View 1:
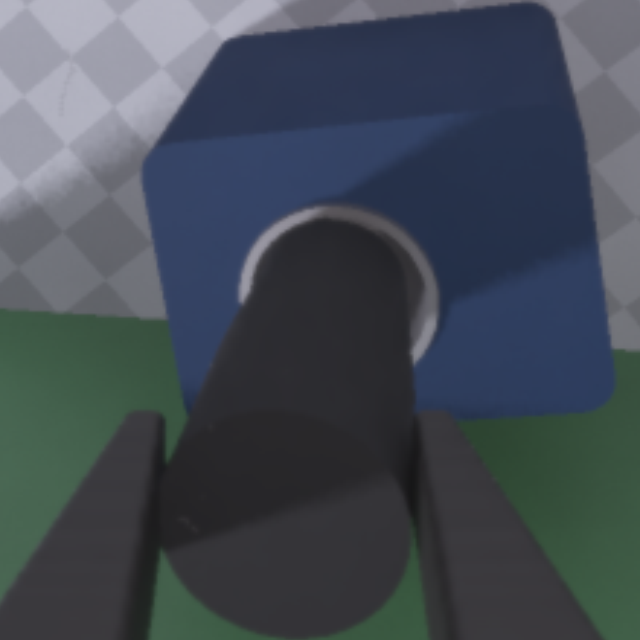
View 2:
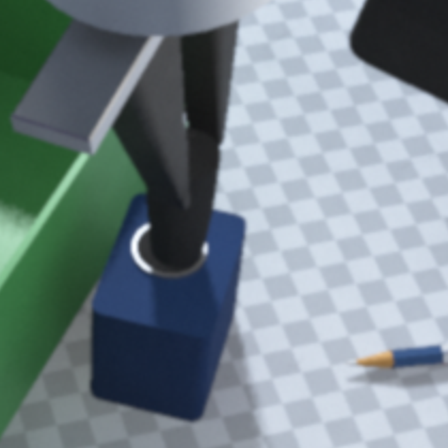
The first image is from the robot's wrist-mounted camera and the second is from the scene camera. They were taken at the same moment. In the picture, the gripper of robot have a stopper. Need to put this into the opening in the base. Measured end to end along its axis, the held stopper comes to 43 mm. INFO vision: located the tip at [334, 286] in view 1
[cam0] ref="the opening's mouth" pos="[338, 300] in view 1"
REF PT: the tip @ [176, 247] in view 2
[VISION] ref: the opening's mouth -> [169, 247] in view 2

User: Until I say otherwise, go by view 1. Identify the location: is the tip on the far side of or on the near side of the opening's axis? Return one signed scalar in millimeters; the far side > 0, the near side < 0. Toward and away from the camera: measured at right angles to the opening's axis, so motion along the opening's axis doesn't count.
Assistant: -2.3
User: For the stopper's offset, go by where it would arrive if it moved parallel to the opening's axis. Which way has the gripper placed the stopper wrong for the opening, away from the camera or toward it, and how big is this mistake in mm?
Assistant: Toward the camera, 2.3 mm.
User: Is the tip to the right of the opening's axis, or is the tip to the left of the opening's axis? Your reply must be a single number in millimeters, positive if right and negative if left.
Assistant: -0.7
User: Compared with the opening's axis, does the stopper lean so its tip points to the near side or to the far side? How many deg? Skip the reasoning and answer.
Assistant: 0°
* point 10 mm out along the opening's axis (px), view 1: [329, 343]
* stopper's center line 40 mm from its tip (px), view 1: [286, 506]
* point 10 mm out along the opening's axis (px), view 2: [171, 227]
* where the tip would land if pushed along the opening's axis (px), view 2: [176, 249]
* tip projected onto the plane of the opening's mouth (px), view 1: [335, 281]
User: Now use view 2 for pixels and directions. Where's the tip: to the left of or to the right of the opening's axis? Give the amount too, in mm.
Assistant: right, 2.3 mm
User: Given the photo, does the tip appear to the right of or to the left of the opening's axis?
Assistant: right
